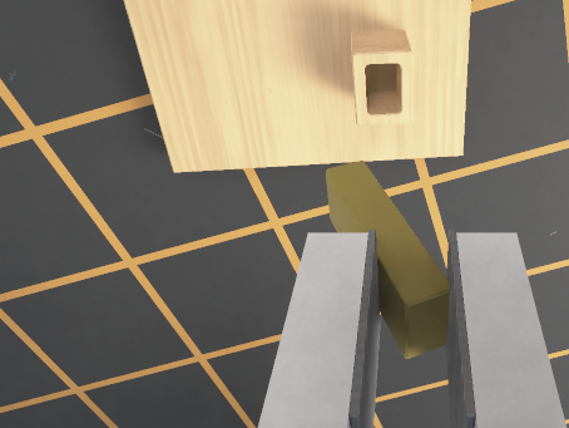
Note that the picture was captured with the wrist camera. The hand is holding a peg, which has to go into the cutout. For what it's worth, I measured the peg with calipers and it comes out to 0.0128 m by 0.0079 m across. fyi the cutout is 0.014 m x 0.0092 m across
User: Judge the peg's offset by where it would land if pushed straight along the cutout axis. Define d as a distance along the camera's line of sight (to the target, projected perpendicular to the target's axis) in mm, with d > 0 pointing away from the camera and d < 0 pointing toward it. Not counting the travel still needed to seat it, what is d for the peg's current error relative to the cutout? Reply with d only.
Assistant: 2.5
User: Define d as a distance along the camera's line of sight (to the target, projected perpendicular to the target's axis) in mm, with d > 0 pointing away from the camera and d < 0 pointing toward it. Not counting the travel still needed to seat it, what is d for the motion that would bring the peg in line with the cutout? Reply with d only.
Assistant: -2.5
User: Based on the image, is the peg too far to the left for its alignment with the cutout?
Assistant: Yes
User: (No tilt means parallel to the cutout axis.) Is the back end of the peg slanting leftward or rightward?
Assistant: It slants rightward.
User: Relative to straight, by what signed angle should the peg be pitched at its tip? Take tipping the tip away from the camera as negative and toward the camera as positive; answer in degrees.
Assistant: -3°
